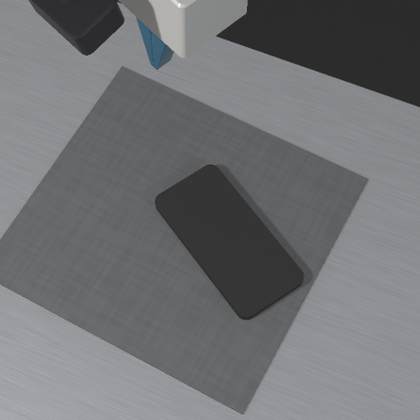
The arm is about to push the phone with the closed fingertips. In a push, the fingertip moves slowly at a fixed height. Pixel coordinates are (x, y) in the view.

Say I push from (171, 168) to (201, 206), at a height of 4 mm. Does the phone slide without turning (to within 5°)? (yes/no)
yes
